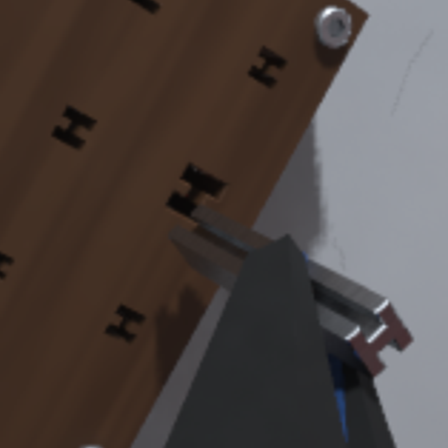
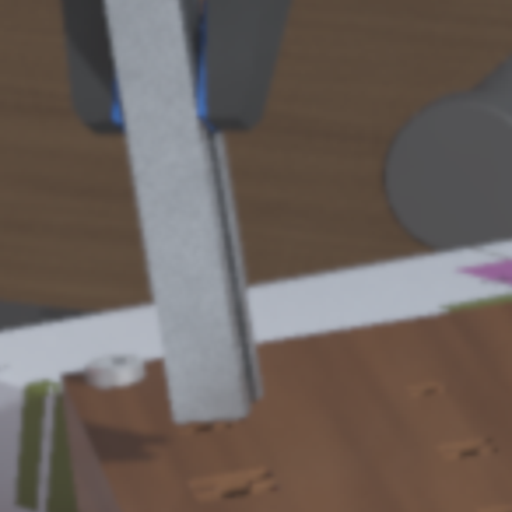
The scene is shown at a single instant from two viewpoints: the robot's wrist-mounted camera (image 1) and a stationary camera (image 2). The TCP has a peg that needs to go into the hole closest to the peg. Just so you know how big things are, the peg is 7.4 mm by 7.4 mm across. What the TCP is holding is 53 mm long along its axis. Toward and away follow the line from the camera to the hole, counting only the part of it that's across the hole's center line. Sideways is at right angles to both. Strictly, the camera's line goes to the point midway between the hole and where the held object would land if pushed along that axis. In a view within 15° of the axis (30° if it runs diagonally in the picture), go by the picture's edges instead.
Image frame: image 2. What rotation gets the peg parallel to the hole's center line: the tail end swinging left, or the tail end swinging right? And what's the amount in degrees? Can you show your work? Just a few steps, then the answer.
Tip at (219, 410)
30 mm back along its center line: (174, 135)
If it were straight, that would be at (183, 132)
The difference has a component of 8.9 px left
At about 10.01 px/mm, that's 8.9 / 10.01 = 0.9 mm
Its tail end leans asin(0.9 / 30) = 2° that way, so its tip points right
So: right, 2°
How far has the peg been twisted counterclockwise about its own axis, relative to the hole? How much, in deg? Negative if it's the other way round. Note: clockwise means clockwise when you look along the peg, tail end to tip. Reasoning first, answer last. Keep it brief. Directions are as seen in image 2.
Across its tip, its midline runs from (184, 413) to (254, 408)
Matched to the hole, that would run from (183, 417) to (255, 403)
So it's rolled about 23° clockwise
So: -23
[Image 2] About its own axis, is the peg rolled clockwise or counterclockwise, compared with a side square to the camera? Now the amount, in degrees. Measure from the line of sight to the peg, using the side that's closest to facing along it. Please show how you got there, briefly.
Across its tip, its midline runs from (184, 413) to (254, 408)
Square to the camera, that would run from (183, 416) to (255, 404)
So it's rolled about 17° clockwise
So: clockwise, 17°
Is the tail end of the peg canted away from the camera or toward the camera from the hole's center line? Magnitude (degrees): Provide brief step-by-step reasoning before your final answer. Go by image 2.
If it were straight, the peg would be seen about 74° from end-on
It's seen about 73° from end-on
Its tail end leans 74 - 73 = 1° toward the camera, so its tip points away from the camera
So: toward, 1°
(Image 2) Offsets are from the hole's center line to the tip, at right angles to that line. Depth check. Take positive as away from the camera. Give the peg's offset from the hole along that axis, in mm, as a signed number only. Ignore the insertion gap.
+5.5
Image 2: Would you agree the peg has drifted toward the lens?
No
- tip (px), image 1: (195, 235)
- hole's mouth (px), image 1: (196, 196)
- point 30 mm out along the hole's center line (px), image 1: (280, 242)
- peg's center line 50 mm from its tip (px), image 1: (367, 332)
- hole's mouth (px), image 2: (233, 485)
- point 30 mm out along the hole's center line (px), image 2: (197, 206)
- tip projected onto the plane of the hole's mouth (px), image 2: (227, 470)
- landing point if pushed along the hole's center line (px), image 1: (179, 225)
